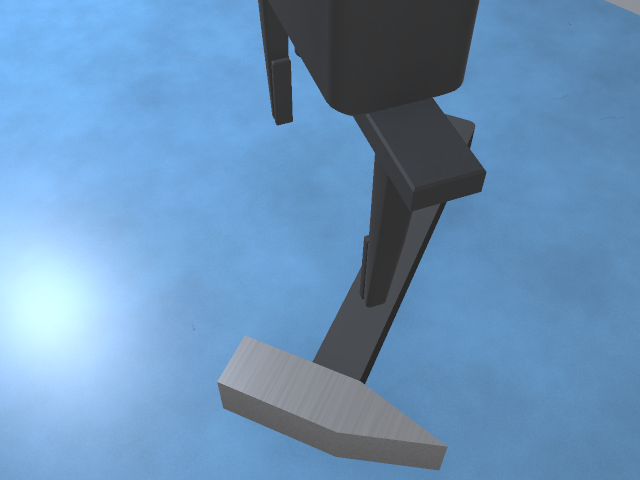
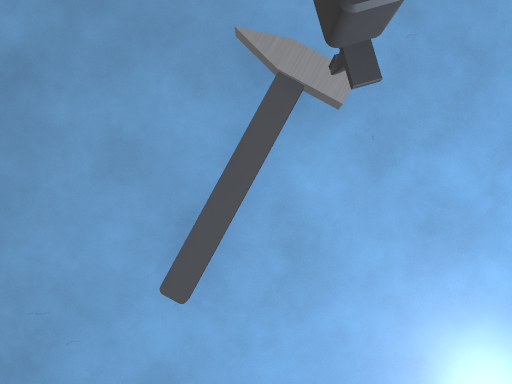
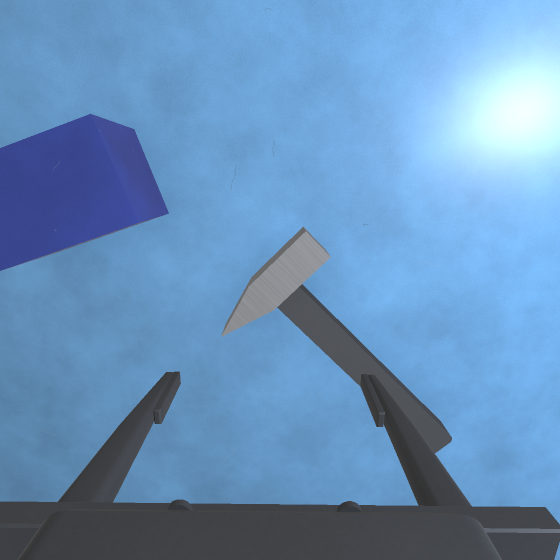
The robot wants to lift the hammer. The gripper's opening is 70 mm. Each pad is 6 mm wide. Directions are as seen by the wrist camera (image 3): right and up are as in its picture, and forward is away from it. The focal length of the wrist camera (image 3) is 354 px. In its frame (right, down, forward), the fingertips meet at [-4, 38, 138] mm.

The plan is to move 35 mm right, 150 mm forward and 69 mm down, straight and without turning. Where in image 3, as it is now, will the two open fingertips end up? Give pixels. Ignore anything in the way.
[275, 412] and [361, 413]

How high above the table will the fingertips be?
26 mm

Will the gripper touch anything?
No
